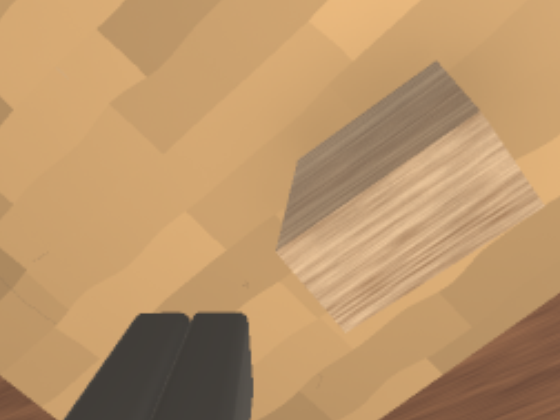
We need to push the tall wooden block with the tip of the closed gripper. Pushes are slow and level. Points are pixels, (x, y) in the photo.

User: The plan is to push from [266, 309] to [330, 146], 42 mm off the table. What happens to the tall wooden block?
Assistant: It slides, and turns clockwise by about 35° (seen from above).
